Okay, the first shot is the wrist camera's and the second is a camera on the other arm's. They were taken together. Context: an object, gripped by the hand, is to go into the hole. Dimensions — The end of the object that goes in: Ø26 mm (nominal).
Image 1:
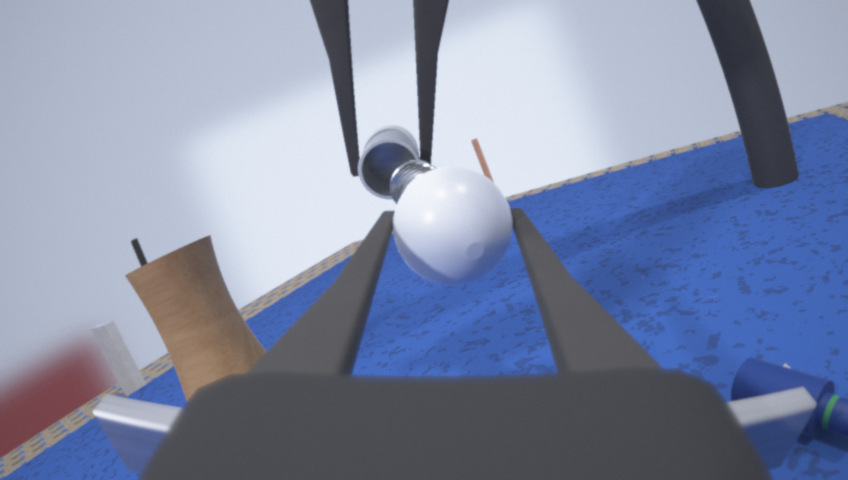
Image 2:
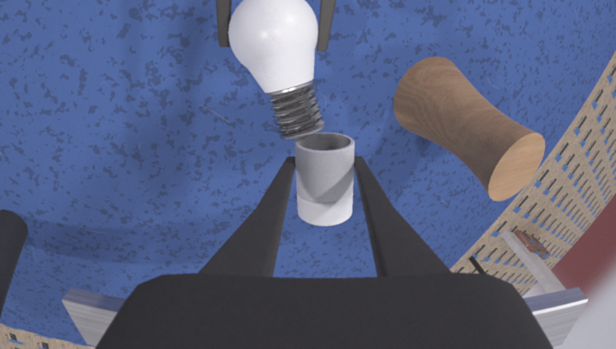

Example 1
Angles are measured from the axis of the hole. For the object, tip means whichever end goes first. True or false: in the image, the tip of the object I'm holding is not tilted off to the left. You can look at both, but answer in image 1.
False
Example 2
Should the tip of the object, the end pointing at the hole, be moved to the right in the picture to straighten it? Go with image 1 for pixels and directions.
Yes
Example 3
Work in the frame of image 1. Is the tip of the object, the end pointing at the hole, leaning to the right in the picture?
No
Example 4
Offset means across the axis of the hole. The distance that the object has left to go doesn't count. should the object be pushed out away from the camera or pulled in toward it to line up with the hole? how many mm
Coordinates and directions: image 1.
pulled in toward the camera, 6.7 mm
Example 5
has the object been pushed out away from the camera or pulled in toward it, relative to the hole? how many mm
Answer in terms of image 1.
pushed out away from the camera, 6.7 mm
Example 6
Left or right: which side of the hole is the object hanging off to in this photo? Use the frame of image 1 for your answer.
right
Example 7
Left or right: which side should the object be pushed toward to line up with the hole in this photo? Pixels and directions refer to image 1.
left
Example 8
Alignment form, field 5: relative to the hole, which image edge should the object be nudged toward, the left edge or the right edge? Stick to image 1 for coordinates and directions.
Left edge
